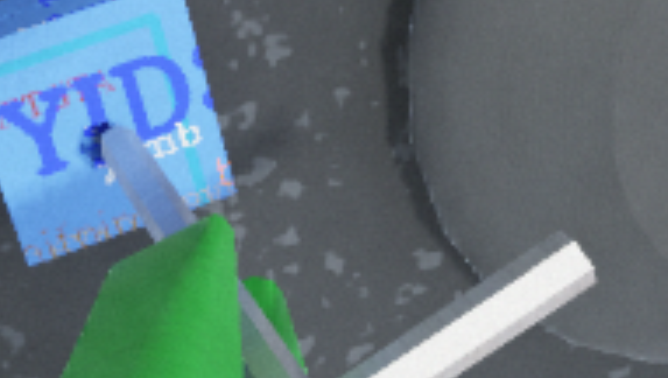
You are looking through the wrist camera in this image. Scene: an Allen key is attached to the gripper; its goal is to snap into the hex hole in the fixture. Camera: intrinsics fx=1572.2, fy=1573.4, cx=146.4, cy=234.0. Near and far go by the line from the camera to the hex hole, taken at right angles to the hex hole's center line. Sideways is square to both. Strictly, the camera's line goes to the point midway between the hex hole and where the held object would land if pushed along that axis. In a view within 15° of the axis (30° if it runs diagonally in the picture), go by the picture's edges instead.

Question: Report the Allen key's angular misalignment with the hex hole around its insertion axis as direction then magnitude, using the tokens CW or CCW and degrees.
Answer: CCW 15
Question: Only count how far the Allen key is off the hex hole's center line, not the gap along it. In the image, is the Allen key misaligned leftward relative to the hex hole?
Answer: No
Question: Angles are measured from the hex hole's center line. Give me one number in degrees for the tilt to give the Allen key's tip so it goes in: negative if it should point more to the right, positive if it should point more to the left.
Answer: -2°
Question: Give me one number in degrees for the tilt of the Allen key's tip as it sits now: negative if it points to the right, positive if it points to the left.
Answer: +2°
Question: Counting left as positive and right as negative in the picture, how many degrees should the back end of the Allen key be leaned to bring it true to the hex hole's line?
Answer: 2°
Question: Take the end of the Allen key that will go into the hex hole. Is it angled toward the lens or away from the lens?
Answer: Away from the lens
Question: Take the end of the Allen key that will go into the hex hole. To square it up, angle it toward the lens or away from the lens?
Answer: Toward the lens
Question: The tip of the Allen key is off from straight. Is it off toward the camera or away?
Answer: away
